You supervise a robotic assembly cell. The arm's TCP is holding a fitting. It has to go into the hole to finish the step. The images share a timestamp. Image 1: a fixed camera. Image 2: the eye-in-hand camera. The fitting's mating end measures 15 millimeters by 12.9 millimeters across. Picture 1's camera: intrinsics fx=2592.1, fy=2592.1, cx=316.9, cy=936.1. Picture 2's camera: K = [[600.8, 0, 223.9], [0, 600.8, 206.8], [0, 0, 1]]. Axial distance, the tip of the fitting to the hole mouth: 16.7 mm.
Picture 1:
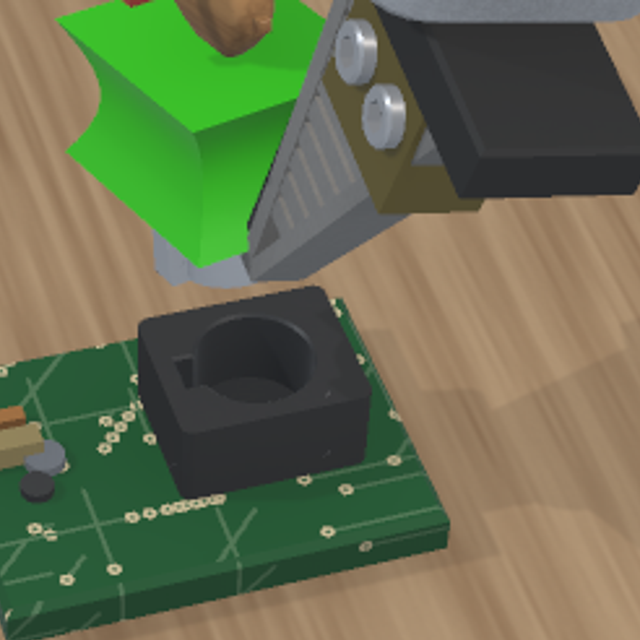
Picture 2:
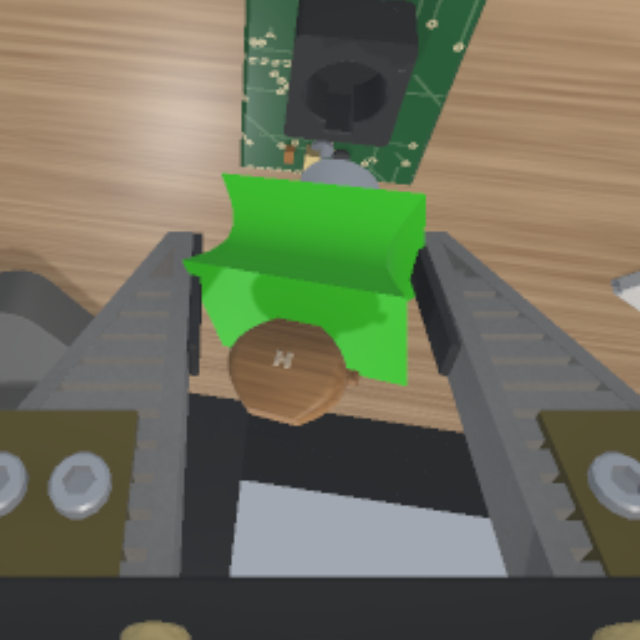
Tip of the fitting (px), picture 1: (227, 258)
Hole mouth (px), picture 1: (254, 357)
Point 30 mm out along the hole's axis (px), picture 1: (263, 156)
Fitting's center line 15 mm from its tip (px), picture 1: (223, 137)
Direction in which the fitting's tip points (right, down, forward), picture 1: [0.01, 0.69, 0.73]
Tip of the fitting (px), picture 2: (340, 185)
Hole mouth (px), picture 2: (345, 95)
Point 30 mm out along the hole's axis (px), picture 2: (340, 240)
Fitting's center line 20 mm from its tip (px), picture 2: (310, 289)
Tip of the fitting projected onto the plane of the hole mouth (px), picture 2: (343, 112)
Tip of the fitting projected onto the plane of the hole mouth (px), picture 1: (223, 365)
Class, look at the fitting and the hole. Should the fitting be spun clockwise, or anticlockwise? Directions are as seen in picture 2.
clockwise
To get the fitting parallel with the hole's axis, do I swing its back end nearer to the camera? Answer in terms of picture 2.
No
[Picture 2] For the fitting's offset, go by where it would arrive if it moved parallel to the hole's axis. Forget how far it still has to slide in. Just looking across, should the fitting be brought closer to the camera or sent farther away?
closer
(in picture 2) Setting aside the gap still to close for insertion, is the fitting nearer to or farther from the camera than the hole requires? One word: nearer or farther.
farther
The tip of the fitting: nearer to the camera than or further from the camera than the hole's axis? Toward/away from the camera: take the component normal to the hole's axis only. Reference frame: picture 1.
Nearer
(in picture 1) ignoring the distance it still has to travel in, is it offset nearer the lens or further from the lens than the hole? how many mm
nearer the lens, 1.6 mm
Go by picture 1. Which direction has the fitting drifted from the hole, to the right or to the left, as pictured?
It has drifted to the left.
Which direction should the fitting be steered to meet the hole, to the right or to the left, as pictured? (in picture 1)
It should be steered to the right.
